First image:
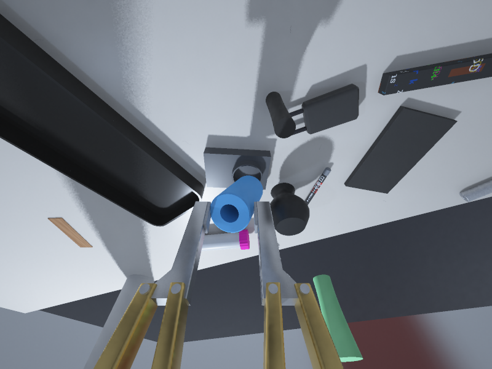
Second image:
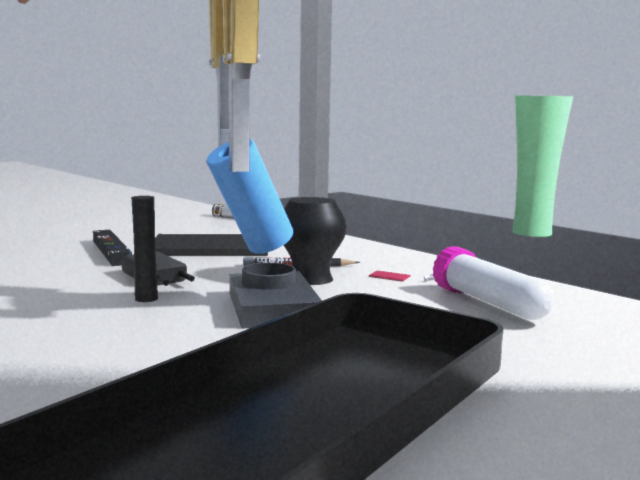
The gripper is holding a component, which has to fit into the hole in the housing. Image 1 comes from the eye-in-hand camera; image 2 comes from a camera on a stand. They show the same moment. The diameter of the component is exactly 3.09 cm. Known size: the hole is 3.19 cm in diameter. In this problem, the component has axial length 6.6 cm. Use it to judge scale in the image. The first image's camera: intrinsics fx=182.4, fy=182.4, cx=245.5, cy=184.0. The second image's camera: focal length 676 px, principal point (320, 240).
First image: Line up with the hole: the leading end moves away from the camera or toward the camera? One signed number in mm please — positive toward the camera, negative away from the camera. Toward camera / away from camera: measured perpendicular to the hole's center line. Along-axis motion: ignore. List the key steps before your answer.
The first image: leading end at (248, 189), hole at (247, 177)
The second image: leading end at (270, 238), hole at (268, 268)
Let g be the gap along the axis, d the offset away from the first image's camera, and s the offset to the right in the first image
s ≈ 1.2 mm
In the first image it looks 13.1 mm out along the axis: 0.61 g + 0.79 d = 13.1
In the second image it looks 19.3 mm out along the axis: 0.97 g + 0.06 d + 0.24 s = 19.3
Solving: g = 19.5 mm, d = 1.5 mm
So: 1.5

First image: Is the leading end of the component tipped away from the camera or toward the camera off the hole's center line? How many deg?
Away, 26 deg
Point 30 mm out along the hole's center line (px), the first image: (247, 195)
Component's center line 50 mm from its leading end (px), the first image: (235, 205)
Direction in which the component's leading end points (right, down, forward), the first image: [0.22, -0.23, 0.95]
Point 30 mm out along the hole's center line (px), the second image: (269, 223)
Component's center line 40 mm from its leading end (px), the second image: (246, 187)
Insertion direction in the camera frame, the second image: [-0.02, 0.98, 0.20]
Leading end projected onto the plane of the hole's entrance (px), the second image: (270, 268)
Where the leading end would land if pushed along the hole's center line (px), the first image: (248, 178)
